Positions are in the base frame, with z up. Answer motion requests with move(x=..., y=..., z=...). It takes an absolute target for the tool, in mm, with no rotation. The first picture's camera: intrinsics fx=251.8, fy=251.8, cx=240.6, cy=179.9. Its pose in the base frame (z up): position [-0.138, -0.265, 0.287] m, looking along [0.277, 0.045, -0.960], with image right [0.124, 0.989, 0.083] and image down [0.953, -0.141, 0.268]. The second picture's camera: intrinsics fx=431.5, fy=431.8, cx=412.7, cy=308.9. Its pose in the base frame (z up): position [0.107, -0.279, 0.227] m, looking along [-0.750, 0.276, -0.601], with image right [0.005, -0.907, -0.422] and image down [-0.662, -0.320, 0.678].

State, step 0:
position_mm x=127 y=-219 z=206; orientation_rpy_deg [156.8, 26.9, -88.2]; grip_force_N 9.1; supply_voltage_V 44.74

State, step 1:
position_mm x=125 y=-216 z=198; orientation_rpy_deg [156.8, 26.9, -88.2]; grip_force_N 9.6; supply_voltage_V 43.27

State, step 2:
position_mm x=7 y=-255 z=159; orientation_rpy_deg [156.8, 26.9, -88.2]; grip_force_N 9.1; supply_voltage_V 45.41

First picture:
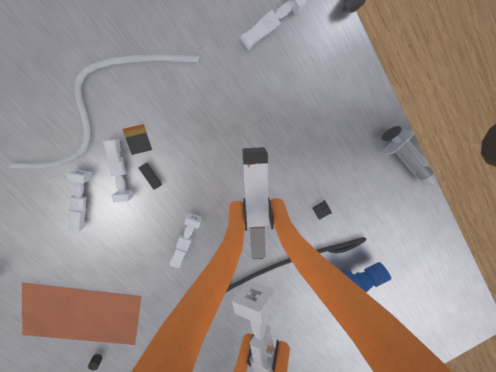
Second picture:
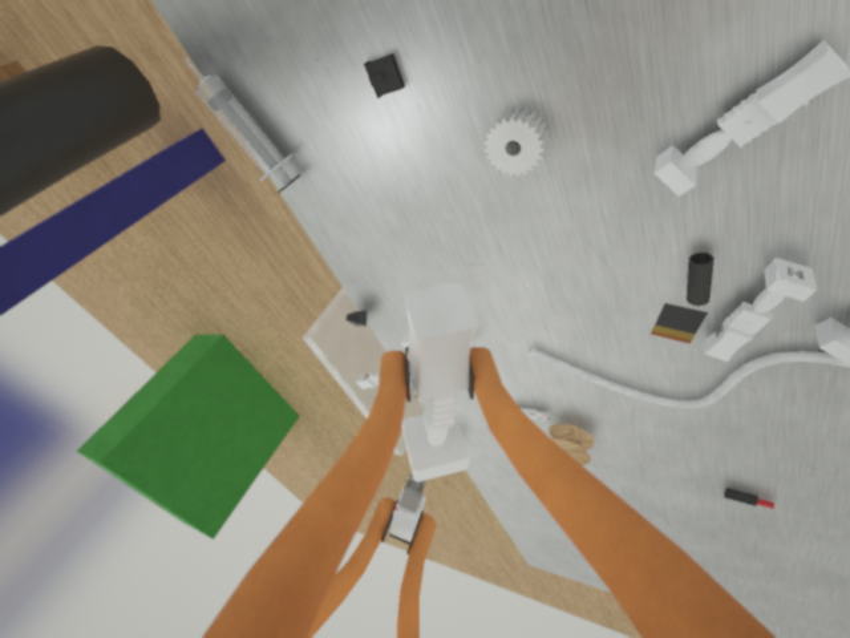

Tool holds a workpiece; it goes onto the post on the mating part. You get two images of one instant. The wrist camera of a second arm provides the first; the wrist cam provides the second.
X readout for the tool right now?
7
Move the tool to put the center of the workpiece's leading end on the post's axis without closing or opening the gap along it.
move(x=7, y=-252, z=161)
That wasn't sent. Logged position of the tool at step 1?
x=125 y=-216 z=198
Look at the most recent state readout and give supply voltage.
45.41 V
